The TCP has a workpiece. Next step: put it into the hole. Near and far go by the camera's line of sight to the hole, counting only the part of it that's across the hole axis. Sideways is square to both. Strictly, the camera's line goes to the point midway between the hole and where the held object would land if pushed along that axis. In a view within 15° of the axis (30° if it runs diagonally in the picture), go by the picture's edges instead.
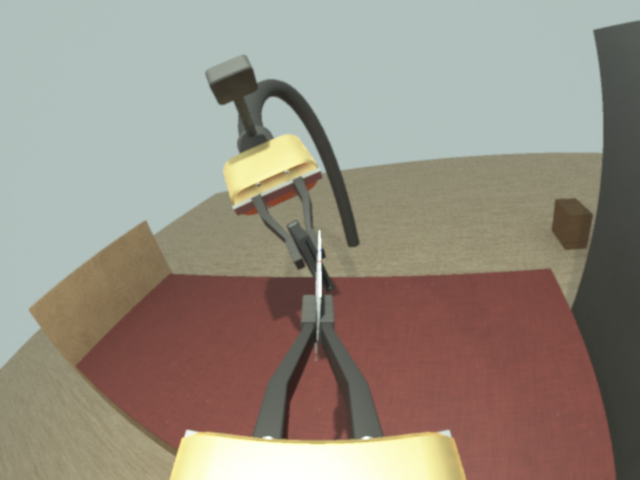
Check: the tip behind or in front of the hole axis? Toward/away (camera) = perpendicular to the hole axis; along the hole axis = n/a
in front

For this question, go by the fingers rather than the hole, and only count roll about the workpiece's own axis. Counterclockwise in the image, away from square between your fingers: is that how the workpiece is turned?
No

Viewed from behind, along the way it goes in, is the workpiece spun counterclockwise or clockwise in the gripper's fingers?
clockwise

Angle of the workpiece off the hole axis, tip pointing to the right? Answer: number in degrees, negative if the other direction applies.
19

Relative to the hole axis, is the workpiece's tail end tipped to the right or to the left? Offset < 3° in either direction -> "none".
left

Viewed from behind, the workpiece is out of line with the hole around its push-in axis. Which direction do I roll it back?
Counterclockwise

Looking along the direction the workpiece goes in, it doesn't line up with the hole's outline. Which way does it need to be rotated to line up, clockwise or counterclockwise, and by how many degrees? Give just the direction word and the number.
counterclockwise 26

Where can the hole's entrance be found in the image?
[318, 265]

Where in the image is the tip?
[317, 259]

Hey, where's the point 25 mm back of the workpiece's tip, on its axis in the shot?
[317, 276]

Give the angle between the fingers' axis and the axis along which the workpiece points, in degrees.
0

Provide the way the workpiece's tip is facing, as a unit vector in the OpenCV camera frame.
[-0.01, -0.44, 0.90]

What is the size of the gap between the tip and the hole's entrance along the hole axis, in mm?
8.6

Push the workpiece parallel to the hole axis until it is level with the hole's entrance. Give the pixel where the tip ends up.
[314, 255]
